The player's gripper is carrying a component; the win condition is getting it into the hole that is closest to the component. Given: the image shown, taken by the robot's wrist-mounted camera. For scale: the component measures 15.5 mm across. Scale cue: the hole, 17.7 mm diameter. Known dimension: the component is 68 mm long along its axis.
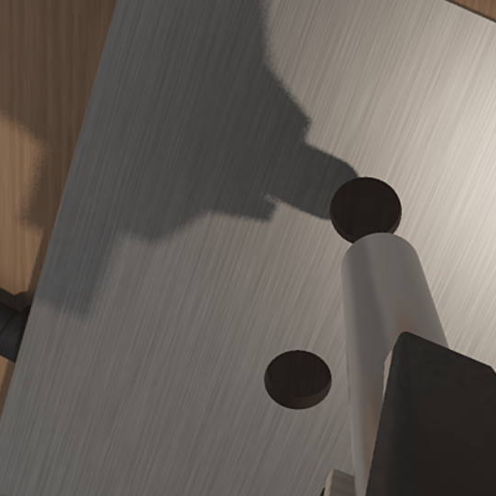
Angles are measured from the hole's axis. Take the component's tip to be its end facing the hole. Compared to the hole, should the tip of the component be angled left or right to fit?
Right.

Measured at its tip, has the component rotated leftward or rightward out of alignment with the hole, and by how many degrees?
Leftward, 4°

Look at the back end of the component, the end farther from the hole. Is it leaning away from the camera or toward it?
Away

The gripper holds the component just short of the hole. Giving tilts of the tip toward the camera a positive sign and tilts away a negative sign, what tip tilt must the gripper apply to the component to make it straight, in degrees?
-6°

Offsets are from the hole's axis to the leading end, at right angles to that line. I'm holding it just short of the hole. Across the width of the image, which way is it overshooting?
To the right.

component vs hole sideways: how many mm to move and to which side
3 mm, left

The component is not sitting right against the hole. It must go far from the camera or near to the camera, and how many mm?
Near to the camera, by 2 mm.

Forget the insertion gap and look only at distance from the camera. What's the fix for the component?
Move it toward the camera.
